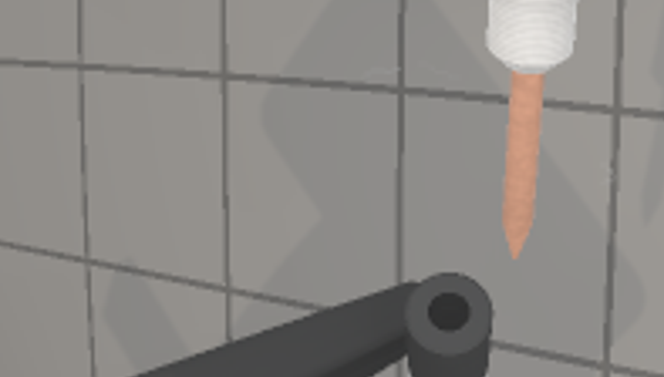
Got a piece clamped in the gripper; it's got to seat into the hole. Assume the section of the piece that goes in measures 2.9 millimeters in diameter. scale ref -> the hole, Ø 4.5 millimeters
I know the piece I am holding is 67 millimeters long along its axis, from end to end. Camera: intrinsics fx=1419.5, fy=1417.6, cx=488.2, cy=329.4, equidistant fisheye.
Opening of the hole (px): (449, 311)
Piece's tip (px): (514, 258)
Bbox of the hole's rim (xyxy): [428, 292, 470, 331]
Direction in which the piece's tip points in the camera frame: [-0.05, 0.77, 0.63]
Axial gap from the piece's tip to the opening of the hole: 14.4 mm

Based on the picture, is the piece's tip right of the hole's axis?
Yes

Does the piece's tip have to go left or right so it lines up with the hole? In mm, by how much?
Left, 6.2 mm

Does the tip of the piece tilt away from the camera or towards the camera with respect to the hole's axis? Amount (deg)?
Towards, 30 degrees

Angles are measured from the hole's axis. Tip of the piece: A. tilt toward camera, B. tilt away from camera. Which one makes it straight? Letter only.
B
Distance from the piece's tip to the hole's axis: 6.2 mm
